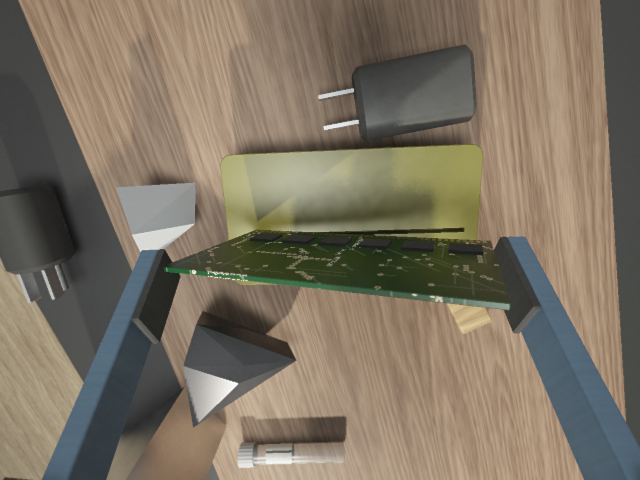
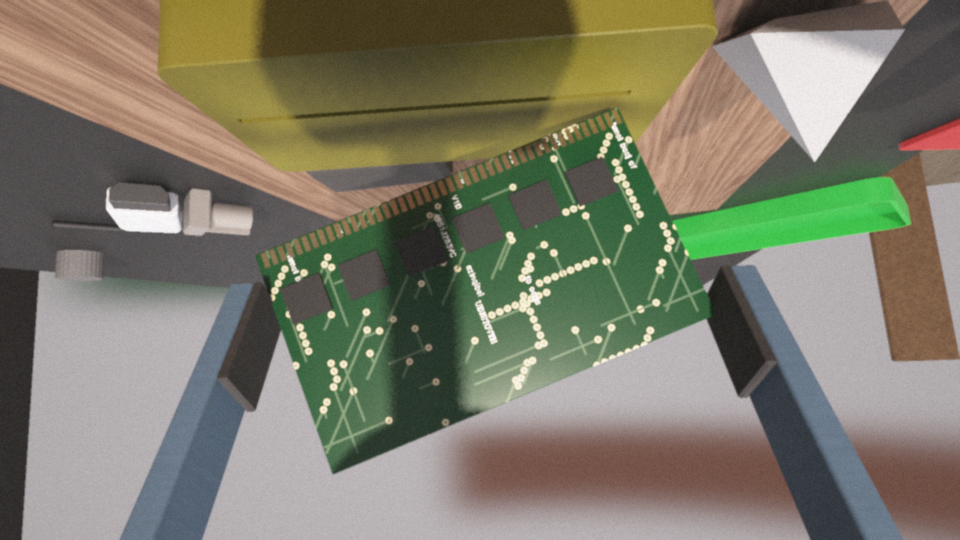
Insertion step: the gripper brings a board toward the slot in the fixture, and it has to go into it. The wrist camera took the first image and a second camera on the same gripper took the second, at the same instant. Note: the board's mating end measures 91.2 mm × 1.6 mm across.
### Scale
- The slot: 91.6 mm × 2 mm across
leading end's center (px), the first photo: (358, 236)
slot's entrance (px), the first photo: (356, 233)
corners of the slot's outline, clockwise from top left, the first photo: (256, 233), (459, 227), (459, 232), (256, 238)
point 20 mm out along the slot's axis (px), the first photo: (359, 245)
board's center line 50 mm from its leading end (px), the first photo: (306, 280)
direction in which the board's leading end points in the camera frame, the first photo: [0.37, -0.24, 0.90]
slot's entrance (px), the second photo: (432, 107)
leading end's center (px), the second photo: (437, 181)
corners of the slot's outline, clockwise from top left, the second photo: (245, 118), (622, 91), (620, 95), (249, 122)
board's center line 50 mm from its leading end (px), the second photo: (521, 383)
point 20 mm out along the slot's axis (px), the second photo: (436, 189)
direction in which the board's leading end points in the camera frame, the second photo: [-0.38, -0.92, 0.12]
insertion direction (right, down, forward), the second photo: [-0.06, -0.99, 0.14]
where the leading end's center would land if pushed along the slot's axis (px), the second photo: (434, 112)
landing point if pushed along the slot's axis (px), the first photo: (356, 226)

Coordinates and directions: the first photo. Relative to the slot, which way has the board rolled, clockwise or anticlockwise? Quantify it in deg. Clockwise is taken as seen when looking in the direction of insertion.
0.0°

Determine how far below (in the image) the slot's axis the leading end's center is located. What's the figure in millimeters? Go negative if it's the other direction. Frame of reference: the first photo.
-3

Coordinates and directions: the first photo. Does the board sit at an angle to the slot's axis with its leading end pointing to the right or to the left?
right

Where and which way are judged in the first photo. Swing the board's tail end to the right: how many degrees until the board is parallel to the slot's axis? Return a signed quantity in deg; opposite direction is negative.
18.9
